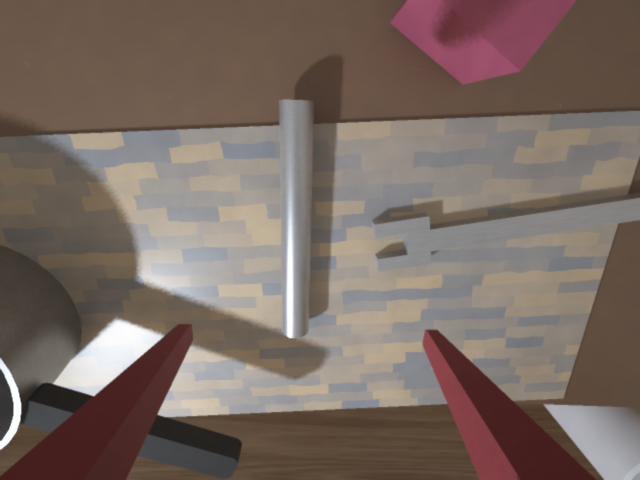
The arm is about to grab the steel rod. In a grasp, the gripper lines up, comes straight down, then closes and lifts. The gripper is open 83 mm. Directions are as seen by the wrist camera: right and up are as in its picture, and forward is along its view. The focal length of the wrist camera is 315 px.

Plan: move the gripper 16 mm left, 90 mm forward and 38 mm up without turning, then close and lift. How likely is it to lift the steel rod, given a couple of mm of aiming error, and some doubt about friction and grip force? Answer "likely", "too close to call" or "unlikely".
too close to call

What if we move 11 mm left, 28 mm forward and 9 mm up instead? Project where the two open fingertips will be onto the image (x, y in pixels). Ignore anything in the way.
(194, 292) and (379, 297)

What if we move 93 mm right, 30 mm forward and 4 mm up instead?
(426, 302) and (605, 307)

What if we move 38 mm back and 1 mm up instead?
(128, 372) and (474, 378)

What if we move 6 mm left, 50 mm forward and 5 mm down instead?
(219, 313) and (379, 316)
